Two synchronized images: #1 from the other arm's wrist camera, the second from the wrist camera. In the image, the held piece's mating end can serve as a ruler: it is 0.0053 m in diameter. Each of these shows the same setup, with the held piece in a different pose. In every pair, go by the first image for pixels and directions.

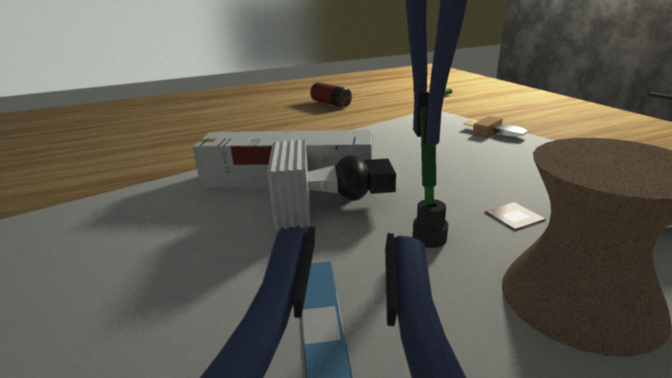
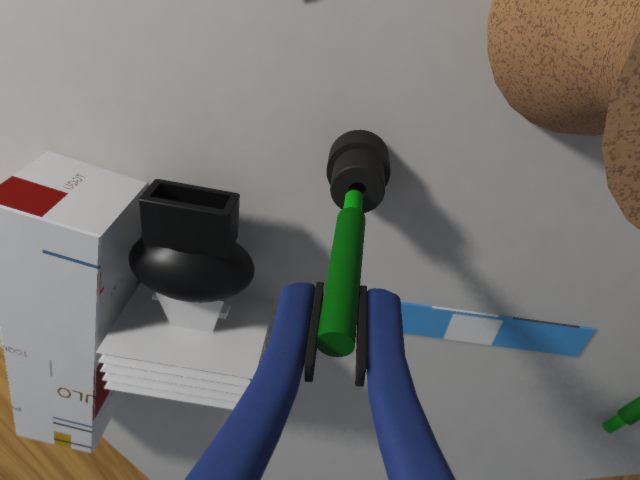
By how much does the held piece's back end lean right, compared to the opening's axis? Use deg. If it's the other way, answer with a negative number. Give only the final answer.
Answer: -4
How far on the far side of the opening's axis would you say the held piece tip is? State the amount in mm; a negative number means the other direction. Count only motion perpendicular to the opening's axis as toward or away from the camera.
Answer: 0
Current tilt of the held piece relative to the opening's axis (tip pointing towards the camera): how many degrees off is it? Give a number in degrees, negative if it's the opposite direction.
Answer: 1
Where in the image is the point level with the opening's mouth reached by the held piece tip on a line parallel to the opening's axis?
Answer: (429, 204)

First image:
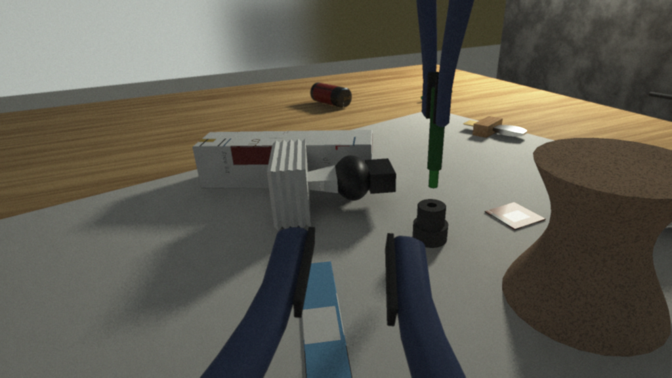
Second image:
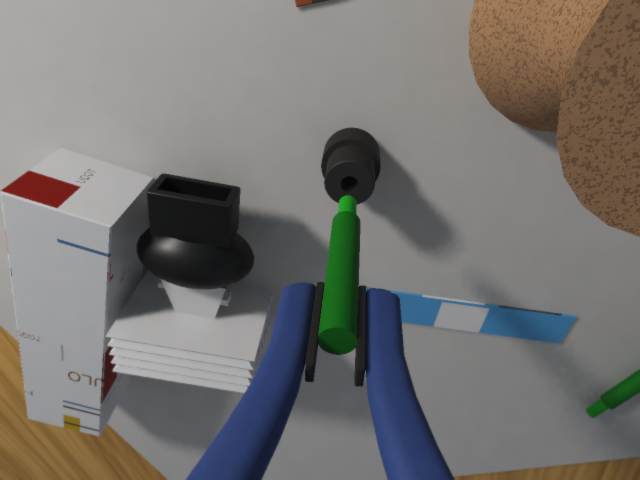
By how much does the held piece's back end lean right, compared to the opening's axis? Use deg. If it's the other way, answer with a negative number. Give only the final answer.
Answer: 0
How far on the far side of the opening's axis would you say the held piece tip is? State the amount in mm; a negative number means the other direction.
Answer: 0
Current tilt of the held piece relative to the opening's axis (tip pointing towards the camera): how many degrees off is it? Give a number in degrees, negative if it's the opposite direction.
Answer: 0
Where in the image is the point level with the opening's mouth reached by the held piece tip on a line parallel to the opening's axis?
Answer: (431, 205)
